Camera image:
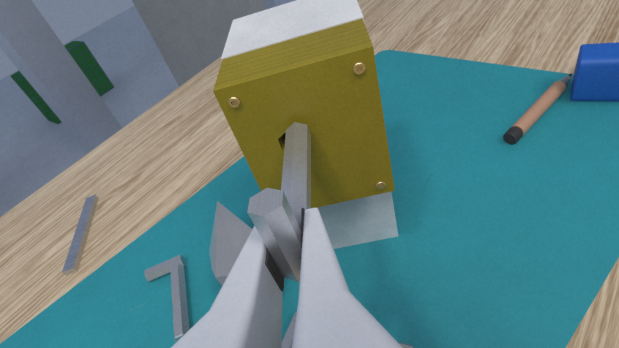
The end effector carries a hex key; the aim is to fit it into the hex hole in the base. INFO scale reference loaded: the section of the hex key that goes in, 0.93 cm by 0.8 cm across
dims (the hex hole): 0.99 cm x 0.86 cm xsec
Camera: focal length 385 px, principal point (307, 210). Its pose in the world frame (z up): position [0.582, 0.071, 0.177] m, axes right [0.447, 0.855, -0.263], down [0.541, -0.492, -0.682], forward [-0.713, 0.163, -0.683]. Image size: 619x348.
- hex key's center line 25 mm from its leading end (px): (296, 175)
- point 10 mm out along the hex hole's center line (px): (290, 157)

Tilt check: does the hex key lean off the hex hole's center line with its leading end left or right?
right

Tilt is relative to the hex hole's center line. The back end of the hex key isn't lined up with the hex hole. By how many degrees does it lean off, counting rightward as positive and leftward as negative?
-2.1°
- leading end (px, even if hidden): (298, 131)
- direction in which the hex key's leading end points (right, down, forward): [0.01, -0.70, 0.71]
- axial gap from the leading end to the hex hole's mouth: 2.4 mm

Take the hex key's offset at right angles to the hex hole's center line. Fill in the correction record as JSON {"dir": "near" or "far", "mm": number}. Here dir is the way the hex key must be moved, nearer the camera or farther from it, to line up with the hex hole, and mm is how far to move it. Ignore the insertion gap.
{"dir": "far", "mm": 5.9}
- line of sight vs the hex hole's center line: 34.4°

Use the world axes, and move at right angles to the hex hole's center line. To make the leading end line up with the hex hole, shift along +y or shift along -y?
-y

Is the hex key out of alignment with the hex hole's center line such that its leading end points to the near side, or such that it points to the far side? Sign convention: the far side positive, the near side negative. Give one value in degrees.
0.0

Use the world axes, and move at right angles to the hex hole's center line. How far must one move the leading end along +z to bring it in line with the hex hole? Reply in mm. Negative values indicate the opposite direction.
-4.9

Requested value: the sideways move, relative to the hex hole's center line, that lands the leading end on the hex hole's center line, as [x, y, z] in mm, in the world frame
[-1.9, -4.0, -4.9]
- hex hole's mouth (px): (290, 141)
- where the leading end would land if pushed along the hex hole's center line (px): (298, 128)

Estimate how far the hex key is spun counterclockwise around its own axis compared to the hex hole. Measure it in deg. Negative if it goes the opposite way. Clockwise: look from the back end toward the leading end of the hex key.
0.9

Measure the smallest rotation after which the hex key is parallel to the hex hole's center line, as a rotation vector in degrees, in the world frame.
[0, 1, 2]

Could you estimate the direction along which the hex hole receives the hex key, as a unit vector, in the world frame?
[-0.90, 0.43, 0.00]
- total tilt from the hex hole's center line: 2.1°
